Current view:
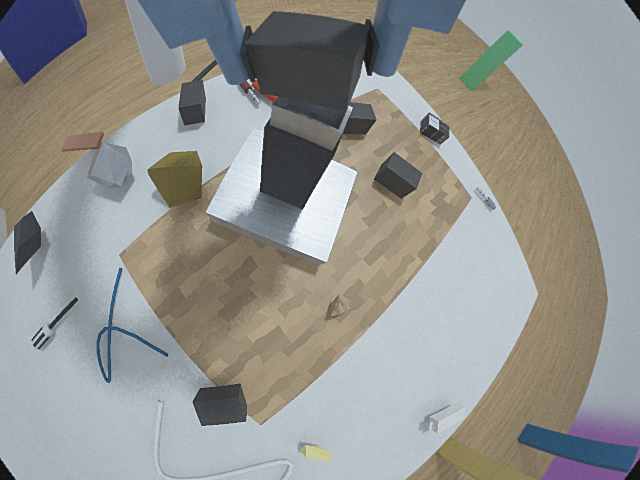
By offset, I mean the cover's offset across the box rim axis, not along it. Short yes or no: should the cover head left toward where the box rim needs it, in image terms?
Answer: No

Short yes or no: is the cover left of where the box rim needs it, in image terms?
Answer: Yes

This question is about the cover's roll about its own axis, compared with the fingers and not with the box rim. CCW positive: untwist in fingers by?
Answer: +22°

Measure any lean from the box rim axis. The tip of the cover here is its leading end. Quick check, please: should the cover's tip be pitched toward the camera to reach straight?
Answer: Yes

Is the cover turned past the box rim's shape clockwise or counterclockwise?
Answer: counterclockwise

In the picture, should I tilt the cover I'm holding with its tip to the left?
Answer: Yes

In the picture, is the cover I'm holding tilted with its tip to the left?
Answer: No

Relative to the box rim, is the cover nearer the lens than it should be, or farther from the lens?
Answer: Farther

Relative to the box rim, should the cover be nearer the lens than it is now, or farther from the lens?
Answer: Nearer

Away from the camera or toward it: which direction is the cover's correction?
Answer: Toward the camera.
